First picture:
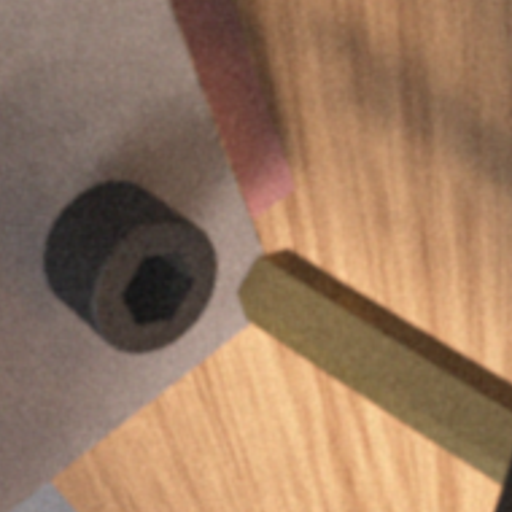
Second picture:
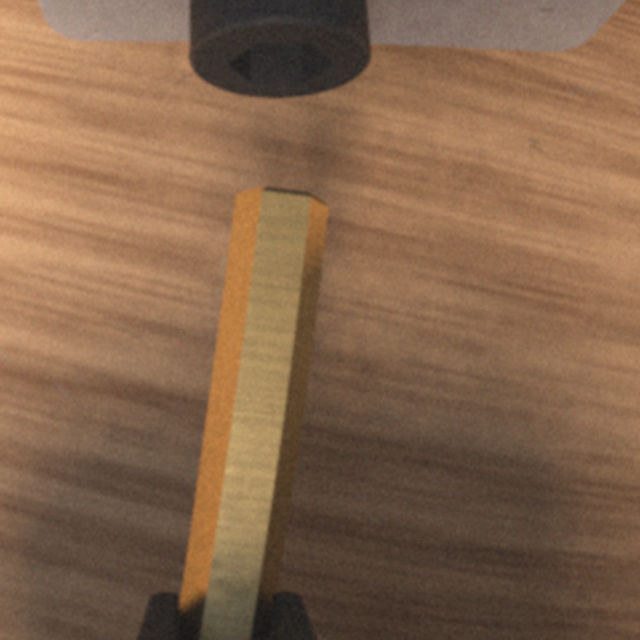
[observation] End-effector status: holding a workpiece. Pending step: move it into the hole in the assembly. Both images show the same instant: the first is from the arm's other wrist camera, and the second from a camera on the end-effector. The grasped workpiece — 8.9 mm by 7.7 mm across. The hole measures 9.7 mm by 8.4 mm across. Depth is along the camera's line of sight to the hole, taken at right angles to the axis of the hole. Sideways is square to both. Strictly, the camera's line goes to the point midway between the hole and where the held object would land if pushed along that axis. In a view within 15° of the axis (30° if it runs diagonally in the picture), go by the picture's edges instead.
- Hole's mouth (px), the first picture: (158,289)
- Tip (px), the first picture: (263,281)
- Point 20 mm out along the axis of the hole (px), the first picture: (266,373)
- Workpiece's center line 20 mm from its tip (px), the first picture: (405,371)
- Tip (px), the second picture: (283,195)
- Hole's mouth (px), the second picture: (280,64)
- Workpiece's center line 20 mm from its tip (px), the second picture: (256,406)
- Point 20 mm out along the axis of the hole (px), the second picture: (286,287)
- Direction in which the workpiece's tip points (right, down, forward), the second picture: [0.13, -0.97, 0.18]
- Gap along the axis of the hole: 10.0 mm
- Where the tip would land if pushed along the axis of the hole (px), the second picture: (280,98)
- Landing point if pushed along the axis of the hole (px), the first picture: (210,244)
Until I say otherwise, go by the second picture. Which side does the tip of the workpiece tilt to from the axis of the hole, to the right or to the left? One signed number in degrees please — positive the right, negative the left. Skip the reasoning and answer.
8
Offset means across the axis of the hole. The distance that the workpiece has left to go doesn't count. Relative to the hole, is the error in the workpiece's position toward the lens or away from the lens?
Away from the lens
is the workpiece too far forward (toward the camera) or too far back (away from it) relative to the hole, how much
too far back, 7.8 mm
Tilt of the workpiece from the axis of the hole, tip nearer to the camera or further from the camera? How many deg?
5° nearer
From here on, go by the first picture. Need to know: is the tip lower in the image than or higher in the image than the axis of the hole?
Higher
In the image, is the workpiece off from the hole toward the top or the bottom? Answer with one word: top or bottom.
top
